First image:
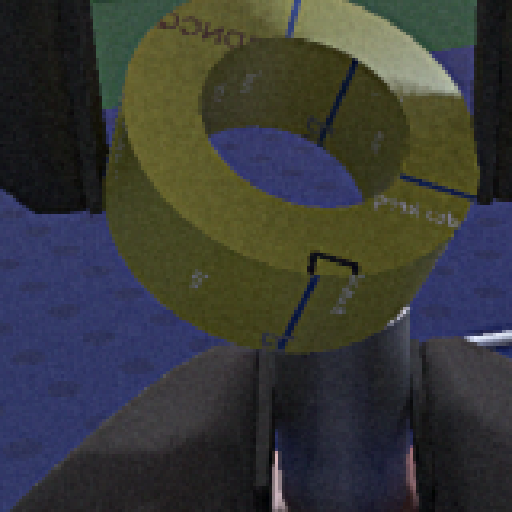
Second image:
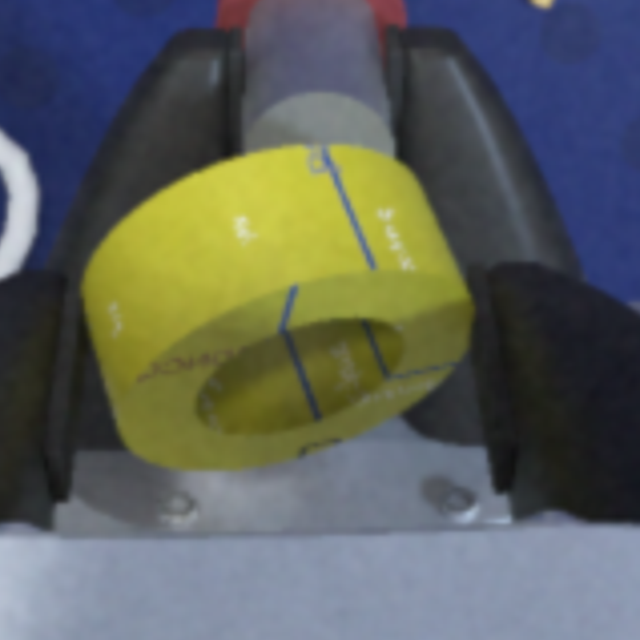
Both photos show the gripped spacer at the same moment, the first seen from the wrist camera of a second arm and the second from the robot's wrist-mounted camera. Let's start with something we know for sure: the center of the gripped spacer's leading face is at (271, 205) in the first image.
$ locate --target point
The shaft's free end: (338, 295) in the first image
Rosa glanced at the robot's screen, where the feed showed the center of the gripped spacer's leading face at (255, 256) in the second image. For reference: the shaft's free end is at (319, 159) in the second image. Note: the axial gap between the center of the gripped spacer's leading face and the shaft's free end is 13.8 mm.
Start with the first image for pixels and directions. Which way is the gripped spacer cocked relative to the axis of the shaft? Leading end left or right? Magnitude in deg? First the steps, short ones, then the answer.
Leading end at (271, 205)
10 mm back along its center line: (295, 146)
If it were straight, that would be at (266, 119)
The difference has a component of 28.3 px right
At about 10.01 px/mm, that's 28.3 / 10.01 = 2.8 mm
Its rear end leans asin(2.8 / 10) = 16° that way, so its leading end points left
Final answer: left, 16°

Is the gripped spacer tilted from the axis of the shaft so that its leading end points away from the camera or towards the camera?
away

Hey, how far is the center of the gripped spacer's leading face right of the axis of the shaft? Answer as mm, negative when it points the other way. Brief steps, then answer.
Leading end at (271, 205), shaft at (338, 295)
Gap along the axis ≈ 13.8 mm
Pushed straight on, it lands at (277, 312)
Its miss has a component of 61.3 px left
Scale that way ≈ 8.94 px/mm
Offset = 61.3 / 8.94 = 6.9 mm
Final answer: -6.9

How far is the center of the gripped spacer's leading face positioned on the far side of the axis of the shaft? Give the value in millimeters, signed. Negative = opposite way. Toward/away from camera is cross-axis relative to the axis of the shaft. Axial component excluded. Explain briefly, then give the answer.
The first image: leading end at (271, 205), shaft at (338, 295)
The second image: leading end at (255, 256), shaft at (319, 159)
Let g be the gap along the axis, d the offset away from the first image's camera, and s the offset to the right in the first image
s ≈ -6.9 mm
In the first image it looks 9.7 mm out along the axis: 0.82 g + 0.57 d + 0.02 s = 9.7
In the second image it looks 9.4 mm out along the axis: 0.52 g - 0.86 d + 0.02 s = 9.4
Solving: g = 13.9 mm, d = -2.7 mm
Final answer: -2.7
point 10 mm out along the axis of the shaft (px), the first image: (336, 220)
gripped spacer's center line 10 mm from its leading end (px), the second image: (286, 340)
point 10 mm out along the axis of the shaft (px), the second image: (322, 210)
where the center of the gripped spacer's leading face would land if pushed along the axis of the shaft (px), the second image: (255, 183)

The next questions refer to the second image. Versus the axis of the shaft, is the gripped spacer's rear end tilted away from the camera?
yes

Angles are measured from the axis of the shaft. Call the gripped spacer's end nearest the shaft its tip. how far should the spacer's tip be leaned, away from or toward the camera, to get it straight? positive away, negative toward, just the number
+23°
